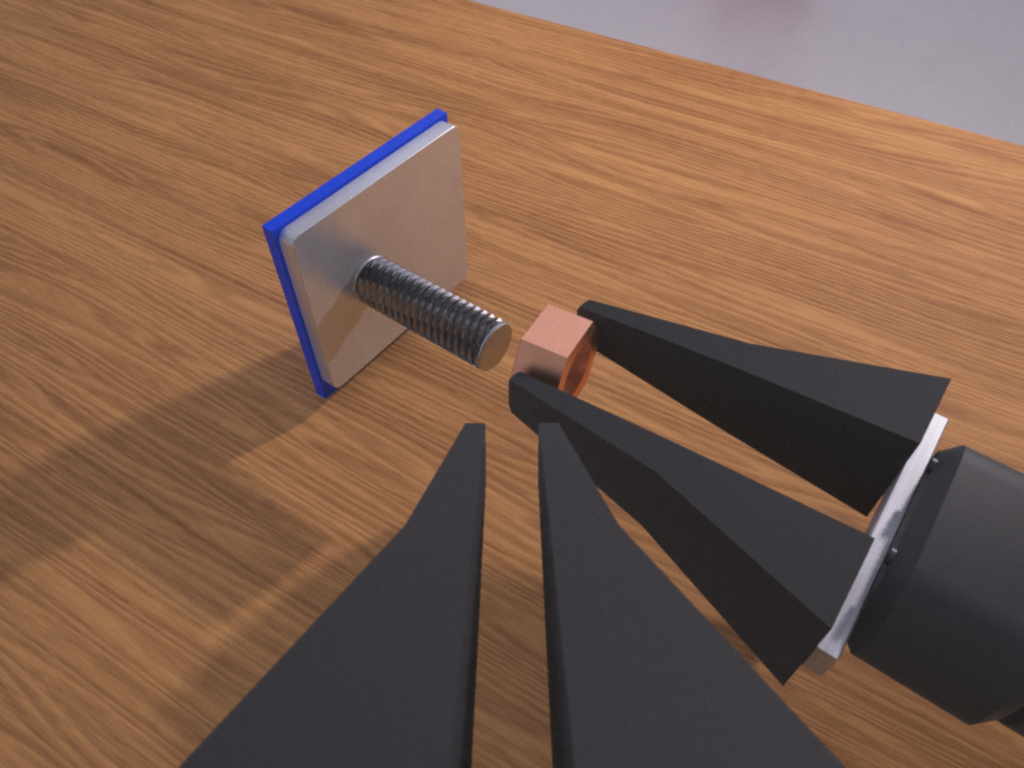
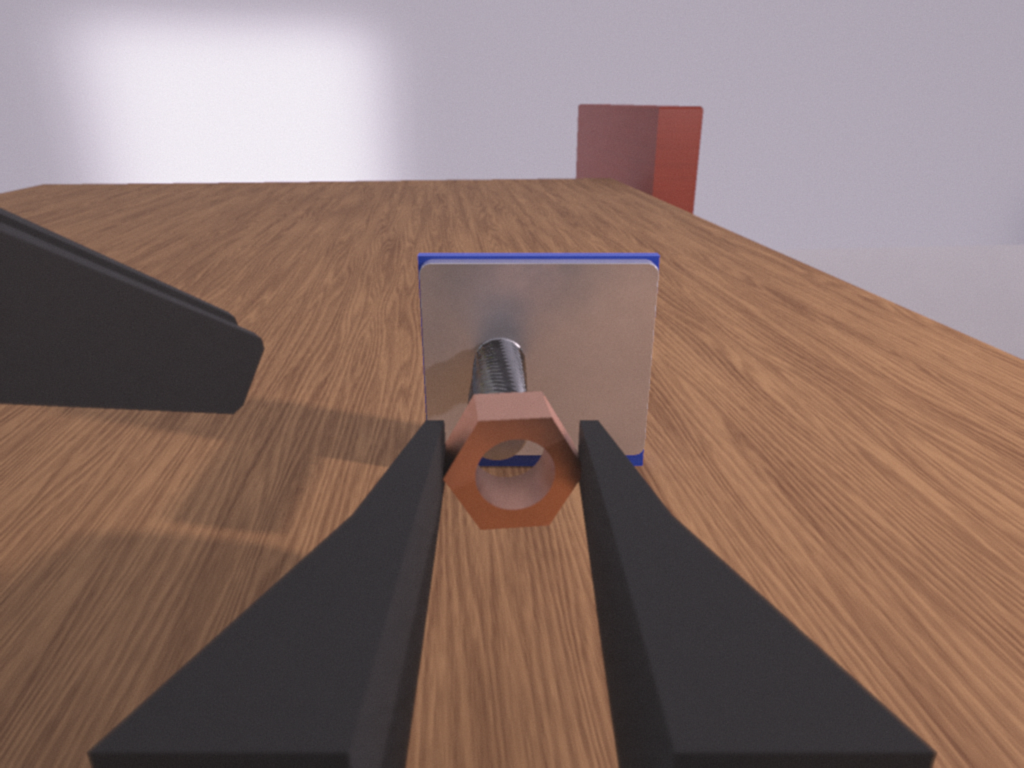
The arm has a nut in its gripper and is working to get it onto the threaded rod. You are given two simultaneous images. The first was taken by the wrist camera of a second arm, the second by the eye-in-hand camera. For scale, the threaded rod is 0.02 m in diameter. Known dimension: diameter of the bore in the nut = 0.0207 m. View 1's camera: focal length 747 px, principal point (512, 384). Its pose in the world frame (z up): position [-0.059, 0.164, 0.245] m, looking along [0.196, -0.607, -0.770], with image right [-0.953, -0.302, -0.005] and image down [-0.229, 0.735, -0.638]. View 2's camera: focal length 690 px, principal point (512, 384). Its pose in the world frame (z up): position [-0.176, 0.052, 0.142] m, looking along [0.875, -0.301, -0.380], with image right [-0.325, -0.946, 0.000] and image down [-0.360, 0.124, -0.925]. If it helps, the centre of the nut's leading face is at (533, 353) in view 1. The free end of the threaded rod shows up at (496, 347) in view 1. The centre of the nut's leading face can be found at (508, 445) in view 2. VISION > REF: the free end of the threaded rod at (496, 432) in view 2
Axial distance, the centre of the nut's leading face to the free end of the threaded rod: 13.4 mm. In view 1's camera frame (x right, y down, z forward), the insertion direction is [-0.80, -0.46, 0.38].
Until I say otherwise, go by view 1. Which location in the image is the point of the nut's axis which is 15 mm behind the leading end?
(572, 369)
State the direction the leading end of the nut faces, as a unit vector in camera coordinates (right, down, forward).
[-0.87, -0.38, 0.32]
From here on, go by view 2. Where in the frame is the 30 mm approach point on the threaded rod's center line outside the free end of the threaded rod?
(494, 484)
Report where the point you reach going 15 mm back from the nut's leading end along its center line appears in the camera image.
(514, 471)
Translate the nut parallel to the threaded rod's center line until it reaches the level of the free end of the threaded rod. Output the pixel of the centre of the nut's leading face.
(508, 424)
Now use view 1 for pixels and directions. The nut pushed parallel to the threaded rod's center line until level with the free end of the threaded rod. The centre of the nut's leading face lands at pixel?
(502, 336)
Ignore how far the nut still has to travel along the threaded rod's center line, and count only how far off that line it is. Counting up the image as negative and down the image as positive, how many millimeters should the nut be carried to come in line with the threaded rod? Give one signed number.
+4.5 mm
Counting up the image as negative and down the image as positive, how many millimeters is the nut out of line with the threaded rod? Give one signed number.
-4.5 mm
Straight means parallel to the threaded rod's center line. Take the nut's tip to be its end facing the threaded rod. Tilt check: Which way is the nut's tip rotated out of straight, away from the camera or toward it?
The tip is rotated 4° toward the camera.
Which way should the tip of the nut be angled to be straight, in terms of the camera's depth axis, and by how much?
Away from the camera, 4°
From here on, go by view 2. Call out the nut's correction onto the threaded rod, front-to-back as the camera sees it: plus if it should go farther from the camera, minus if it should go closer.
+2.9 mm
